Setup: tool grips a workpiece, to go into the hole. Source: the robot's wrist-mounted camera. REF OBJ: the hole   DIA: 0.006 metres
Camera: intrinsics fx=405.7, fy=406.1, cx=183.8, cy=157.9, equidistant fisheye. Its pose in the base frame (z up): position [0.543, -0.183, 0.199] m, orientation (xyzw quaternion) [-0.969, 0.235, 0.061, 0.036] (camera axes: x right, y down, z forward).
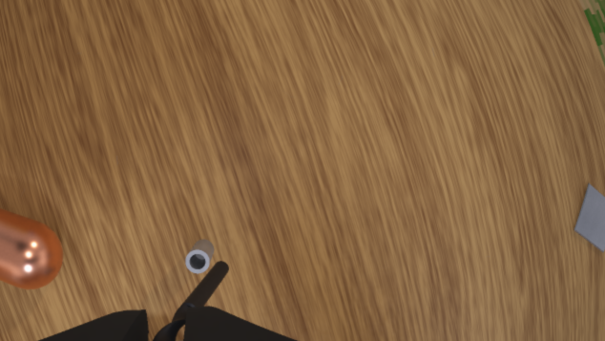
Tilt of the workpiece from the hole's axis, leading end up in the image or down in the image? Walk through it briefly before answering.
Leading end at (222, 267)
30 mm back along its center line: (192, 306)
If it were straight, that would be at (217, 291)
The difference has a component of 16.8 px down in the image
At about 3.4 px/mm, that's 16.8 / 3.4 = 4.9 mm
Its back end leans asin(4.9 / 30) = 9° that way, so its leading end points up in the image
Answer: Up
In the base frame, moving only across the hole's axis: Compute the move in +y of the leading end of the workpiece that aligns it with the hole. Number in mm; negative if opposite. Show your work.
Move right ≈ -9.4 mm, along [0.89, -0.45, 0.00]
Move down in the image ≈ 0.1 mm, along [-0.45, -0.89, 0.00]
y: -9.4 × -0.45 + 0.1 × -0.89 = 4.1 mm
Answer: 4.1
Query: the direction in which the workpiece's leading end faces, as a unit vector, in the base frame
[0.28, 0.04, -0.96]
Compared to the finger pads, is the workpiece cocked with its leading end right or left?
Right
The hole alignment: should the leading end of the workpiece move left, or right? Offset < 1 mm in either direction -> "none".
Left
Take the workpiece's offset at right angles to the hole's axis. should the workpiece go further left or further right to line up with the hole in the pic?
further left
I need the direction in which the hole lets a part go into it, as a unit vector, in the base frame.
[0.00, 0.00, -1.00]
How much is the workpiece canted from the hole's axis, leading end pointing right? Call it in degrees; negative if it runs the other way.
13
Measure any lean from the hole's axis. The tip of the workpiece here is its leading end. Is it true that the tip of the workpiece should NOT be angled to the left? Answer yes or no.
no
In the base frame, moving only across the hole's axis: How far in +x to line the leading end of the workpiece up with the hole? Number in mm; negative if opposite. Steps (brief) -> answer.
Move right ≈ -9.4 mm, along [0.89, -0.45, 0.00]
Move down in the image ≈ 0.1 mm, along [-0.45, -0.89, 0.00]
x: -9.4 × 0.89 + 0.1 × -0.45 = -8.4 mm
Answer: -8.4
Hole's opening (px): (197, 261)
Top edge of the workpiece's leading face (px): (221, 261)
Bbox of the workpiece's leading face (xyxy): [216, 261, 227, 273]
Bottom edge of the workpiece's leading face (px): (222, 273)
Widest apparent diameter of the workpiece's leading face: 12 px
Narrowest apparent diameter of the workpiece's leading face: 11 px
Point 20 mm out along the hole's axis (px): (190, 274)
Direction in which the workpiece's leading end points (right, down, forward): [0.36, -0.13, 0.92]
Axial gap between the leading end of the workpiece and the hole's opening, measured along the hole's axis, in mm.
Can't tell exactly from nearly end-on: about 3 to 19 mm. A side view would settle it.
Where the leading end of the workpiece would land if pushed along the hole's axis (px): (223, 262)
